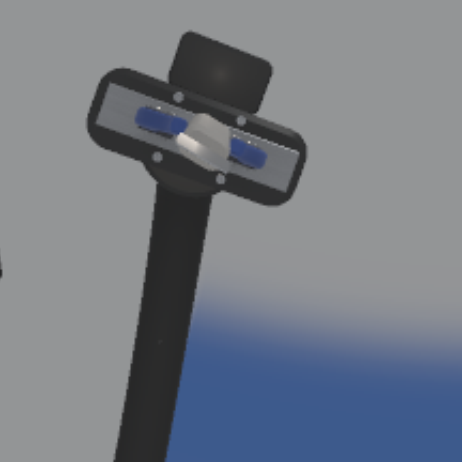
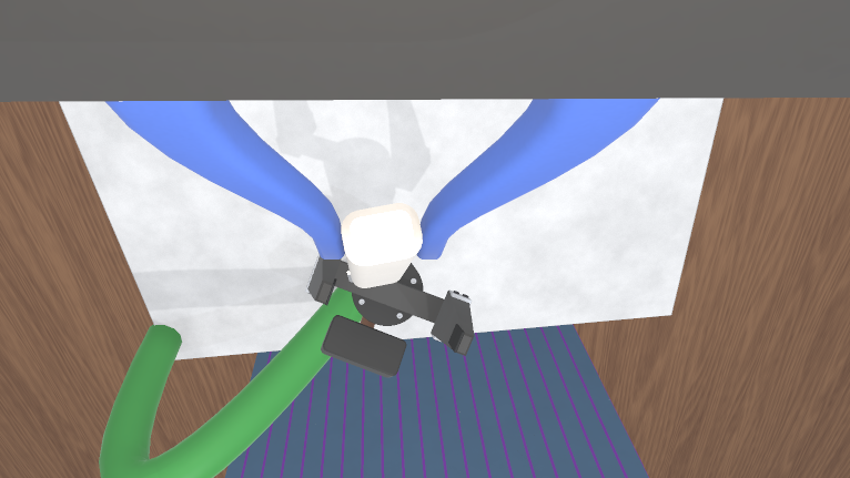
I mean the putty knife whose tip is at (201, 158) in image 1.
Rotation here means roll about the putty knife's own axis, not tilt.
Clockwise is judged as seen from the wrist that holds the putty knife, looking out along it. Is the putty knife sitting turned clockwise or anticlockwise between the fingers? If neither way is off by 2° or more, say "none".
anticlockwise
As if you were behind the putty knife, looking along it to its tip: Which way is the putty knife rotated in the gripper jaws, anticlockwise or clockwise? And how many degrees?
11° anticlockwise
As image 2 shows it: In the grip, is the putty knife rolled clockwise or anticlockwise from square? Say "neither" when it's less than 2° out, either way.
anticlockwise
